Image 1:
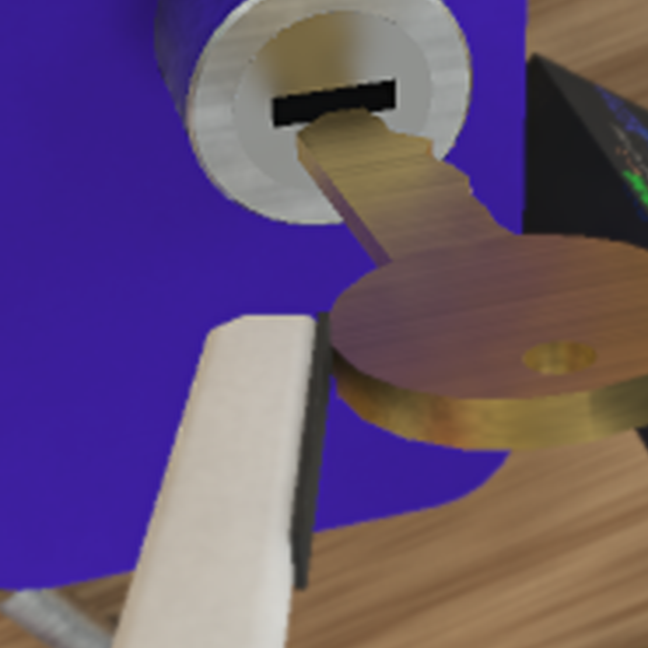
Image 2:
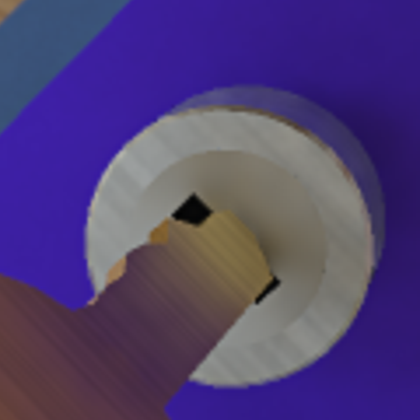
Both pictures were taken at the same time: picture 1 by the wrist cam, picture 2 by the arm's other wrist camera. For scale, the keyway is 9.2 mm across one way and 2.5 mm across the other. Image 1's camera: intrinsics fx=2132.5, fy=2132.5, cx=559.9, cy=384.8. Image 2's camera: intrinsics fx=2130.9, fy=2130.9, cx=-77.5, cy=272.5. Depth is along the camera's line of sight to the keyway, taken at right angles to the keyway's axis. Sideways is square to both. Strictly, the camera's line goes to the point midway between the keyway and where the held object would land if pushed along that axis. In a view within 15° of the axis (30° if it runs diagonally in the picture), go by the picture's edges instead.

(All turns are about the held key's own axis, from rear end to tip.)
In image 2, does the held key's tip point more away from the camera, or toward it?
Away
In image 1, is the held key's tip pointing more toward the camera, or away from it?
Away
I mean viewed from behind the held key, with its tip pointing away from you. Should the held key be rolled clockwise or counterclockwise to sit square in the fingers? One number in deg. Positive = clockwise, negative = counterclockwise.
3.6
